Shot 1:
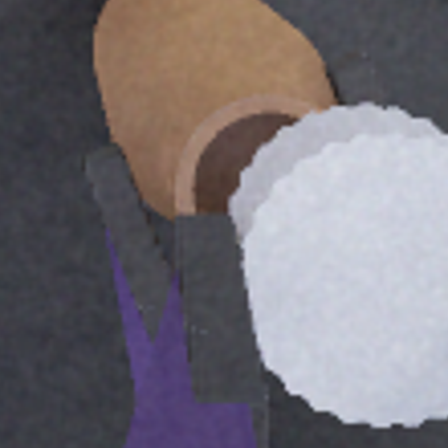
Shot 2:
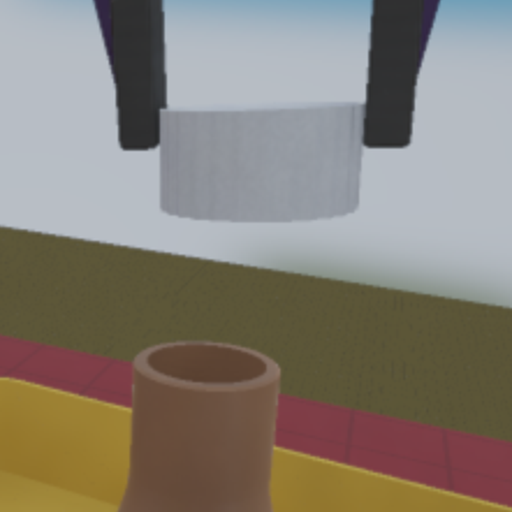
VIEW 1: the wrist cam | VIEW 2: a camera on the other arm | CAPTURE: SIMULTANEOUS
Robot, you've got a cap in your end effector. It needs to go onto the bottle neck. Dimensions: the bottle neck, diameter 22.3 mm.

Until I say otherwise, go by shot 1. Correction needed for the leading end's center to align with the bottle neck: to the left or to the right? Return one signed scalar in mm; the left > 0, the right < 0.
6

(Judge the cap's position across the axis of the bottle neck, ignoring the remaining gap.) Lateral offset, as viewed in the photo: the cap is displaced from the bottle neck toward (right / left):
Right
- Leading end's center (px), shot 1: (360, 237)
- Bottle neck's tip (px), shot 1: (269, 188)
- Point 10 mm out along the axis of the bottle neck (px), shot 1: (283, 210)
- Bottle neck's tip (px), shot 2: (206, 362)
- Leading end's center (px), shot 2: (255, 207)
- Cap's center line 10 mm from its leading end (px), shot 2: (258, 136)
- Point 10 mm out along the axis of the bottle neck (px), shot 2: (210, 300)
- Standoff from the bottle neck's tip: 24 mm
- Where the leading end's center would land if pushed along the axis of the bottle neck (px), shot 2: (243, 365)
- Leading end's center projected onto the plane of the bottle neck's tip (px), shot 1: (316, 180)

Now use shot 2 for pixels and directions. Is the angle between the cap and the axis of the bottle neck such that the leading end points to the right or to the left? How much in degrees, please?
2 deg right

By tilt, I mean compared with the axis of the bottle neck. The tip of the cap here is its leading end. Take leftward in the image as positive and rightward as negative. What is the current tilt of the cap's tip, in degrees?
-2°
